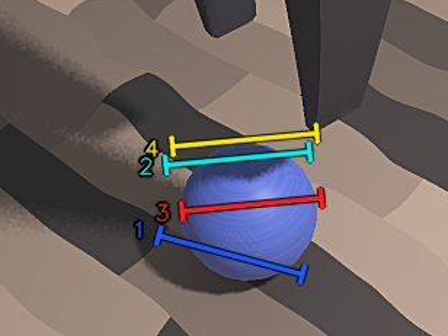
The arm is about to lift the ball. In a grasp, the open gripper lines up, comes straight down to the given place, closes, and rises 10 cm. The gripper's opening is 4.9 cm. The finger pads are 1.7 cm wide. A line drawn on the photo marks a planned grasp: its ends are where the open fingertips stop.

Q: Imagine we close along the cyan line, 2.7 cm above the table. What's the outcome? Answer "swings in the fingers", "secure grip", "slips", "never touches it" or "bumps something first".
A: slips
